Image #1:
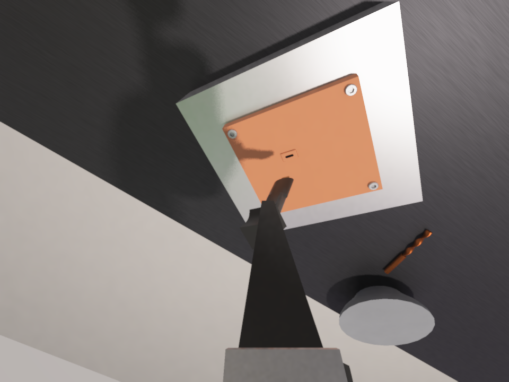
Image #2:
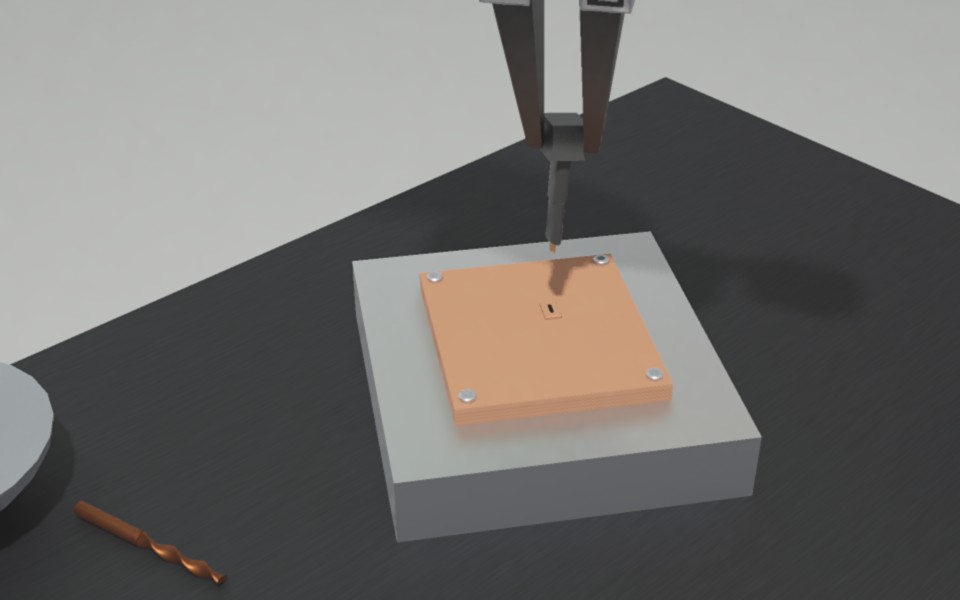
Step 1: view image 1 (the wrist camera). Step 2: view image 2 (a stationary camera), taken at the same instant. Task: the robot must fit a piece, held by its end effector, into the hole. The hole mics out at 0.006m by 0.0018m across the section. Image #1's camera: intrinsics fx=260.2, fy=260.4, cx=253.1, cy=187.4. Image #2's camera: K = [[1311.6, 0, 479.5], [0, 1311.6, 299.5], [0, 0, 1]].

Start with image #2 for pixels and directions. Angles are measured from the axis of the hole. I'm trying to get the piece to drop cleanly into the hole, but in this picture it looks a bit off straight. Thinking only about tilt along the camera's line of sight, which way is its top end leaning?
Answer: Away from the camera
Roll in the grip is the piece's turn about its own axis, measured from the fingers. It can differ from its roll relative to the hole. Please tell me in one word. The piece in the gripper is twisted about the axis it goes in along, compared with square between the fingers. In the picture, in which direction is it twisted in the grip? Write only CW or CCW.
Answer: CCW
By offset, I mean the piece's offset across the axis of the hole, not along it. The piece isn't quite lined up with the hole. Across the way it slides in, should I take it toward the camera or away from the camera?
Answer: toward
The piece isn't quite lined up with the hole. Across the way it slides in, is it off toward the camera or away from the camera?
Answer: away
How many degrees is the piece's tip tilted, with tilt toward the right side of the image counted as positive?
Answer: -3°
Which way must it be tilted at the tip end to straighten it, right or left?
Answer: right
